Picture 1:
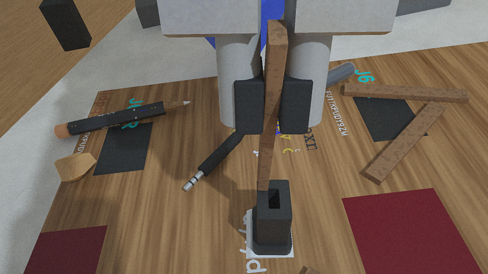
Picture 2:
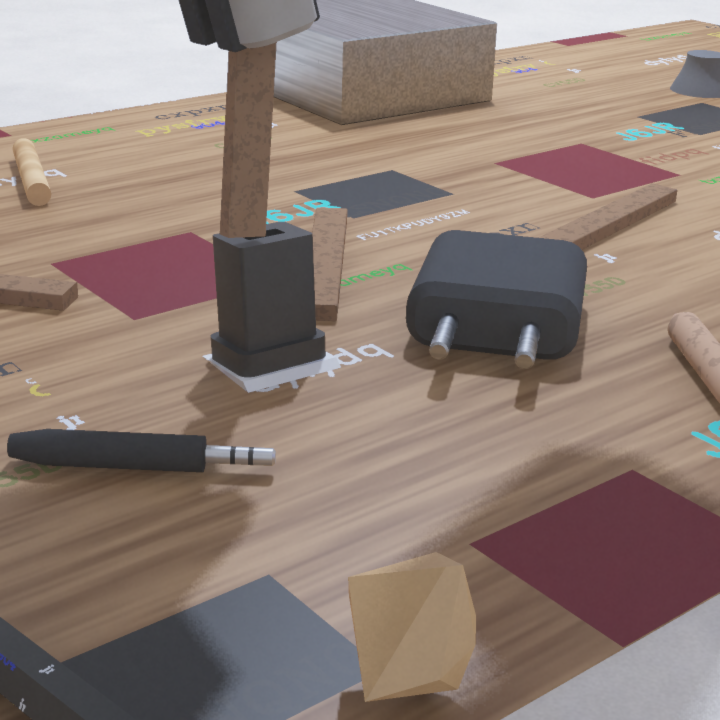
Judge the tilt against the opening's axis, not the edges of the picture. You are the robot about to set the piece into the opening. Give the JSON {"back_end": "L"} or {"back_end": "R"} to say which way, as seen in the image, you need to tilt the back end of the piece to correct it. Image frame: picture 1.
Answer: {"back_end": "L"}
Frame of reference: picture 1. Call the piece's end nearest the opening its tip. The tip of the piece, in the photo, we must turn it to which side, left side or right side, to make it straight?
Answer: right
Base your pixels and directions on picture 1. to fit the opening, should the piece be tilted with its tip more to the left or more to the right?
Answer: right
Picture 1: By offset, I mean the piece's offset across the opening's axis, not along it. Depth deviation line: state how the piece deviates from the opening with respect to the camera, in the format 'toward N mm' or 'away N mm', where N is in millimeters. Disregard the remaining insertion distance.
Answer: away 7 mm
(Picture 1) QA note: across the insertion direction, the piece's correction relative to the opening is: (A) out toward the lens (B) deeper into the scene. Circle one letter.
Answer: A
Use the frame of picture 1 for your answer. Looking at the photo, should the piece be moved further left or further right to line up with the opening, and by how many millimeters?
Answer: Further right, 5 mm
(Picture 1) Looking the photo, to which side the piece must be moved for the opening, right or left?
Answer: Right
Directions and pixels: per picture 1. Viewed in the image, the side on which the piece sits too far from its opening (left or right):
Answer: Left
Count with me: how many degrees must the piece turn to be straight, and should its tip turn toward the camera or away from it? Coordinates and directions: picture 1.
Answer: 8 degrees, toward the camera.
